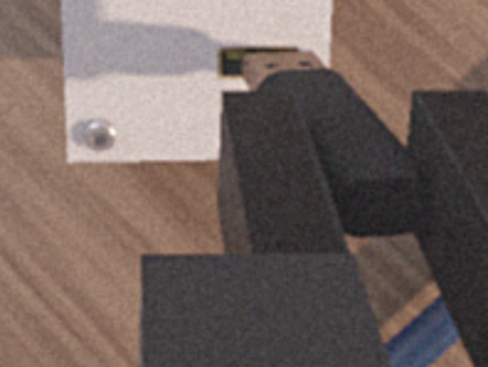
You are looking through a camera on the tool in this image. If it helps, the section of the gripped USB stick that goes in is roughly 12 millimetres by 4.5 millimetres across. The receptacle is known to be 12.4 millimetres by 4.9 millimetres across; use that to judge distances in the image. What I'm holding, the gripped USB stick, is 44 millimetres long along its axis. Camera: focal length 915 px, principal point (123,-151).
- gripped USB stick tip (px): (278,64)
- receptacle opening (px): (257,62)
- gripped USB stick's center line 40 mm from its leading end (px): (371,190)
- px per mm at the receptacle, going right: 6.1
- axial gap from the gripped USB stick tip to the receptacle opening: 1 mm
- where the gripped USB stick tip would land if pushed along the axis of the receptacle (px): (277,61)
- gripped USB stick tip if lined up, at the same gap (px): (258,65)
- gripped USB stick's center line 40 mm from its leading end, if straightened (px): (331,227)

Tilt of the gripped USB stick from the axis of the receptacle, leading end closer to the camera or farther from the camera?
farther

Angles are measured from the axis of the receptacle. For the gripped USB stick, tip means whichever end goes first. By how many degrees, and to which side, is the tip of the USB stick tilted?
9° to the left

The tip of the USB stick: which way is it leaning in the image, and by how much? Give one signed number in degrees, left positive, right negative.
9°

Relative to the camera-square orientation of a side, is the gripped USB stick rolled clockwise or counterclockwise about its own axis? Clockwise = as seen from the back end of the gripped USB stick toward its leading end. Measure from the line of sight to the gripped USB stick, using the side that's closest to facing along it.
clockwise
